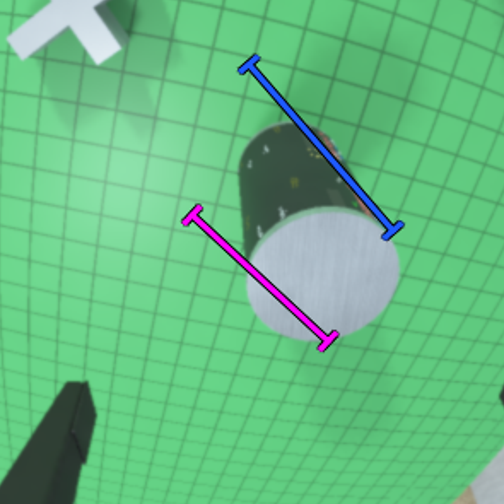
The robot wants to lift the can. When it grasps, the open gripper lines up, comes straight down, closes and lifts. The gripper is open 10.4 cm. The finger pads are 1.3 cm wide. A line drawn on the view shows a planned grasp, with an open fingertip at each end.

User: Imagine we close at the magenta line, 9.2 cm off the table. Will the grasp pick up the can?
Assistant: No.
